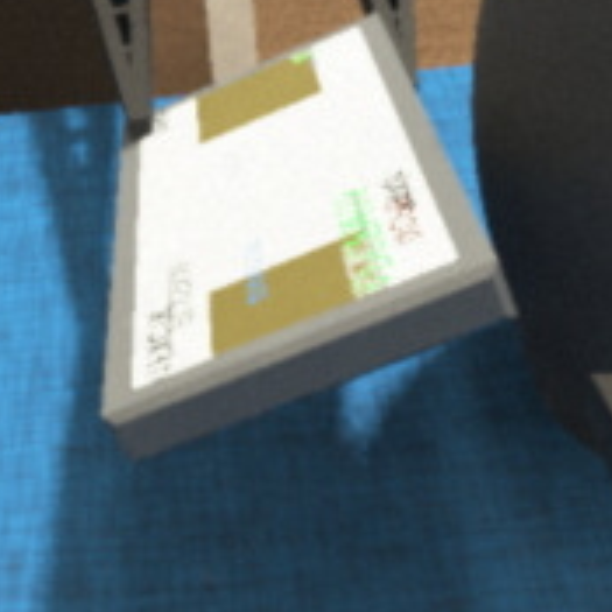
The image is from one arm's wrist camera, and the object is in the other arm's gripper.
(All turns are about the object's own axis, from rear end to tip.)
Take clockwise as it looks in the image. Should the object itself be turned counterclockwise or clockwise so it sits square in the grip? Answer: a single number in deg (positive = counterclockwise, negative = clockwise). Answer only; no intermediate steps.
-17

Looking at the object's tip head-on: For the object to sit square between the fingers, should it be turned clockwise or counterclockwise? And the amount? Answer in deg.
clockwise, 17°

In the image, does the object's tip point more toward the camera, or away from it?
toward

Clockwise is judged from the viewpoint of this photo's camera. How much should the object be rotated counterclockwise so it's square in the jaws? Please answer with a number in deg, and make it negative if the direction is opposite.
-17
